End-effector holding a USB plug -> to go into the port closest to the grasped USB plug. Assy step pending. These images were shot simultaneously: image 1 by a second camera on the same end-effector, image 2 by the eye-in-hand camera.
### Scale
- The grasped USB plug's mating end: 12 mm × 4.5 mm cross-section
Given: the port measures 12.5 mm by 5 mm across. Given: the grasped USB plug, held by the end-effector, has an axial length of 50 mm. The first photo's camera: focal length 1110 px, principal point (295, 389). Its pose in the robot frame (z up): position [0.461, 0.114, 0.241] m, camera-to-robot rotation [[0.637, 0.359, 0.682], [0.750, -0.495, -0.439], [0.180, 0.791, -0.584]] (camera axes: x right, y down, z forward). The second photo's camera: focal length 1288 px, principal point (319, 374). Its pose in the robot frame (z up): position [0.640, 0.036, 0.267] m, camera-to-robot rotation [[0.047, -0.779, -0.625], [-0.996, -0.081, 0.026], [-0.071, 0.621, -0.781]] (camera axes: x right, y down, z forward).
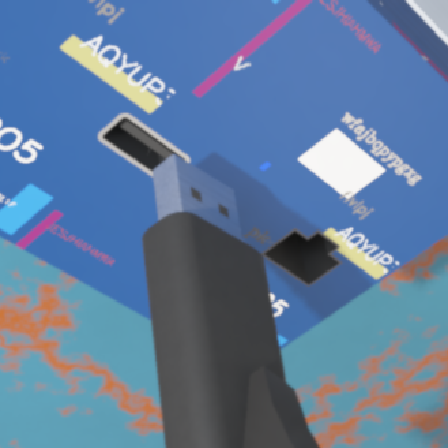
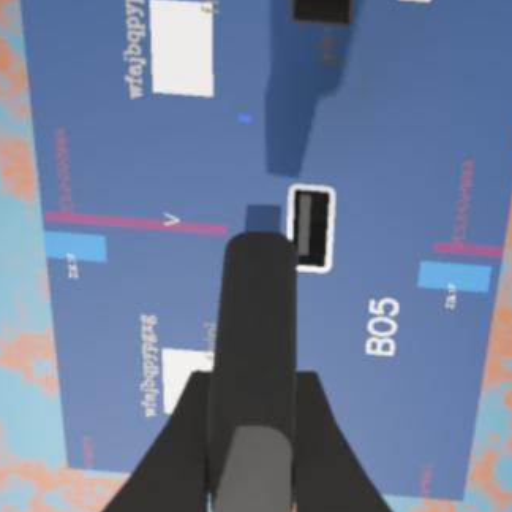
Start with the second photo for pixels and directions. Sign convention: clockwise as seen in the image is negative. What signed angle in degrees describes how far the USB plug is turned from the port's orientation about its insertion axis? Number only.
2
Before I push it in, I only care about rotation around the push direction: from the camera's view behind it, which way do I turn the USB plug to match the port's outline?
Clockwise
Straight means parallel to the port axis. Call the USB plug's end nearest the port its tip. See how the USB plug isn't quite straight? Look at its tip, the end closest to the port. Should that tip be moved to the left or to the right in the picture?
Right
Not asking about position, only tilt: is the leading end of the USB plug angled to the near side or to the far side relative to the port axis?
Far side
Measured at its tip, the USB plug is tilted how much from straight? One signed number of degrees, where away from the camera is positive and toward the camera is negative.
+4°
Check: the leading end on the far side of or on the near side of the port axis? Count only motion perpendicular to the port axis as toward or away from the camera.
Near side
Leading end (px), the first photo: (193, 180)
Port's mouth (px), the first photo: (144, 148)
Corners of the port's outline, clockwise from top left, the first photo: (100, 136), (124, 115), (187, 160), (163, 179)
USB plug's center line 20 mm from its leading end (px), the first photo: (211, 295)
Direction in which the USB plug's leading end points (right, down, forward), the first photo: [-0.16, -0.85, 0.51]
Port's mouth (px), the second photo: (310, 229)
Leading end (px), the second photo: (264, 244)
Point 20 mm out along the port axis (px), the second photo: (298, 313)
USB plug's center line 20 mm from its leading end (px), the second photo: (259, 328)
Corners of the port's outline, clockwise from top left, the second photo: (293, 188), (330, 191), (325, 268), (290, 265)
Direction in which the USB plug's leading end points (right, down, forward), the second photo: [-0.01, -0.58, 0.81]
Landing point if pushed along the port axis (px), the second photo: (271, 207)
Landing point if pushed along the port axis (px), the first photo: (185, 136)
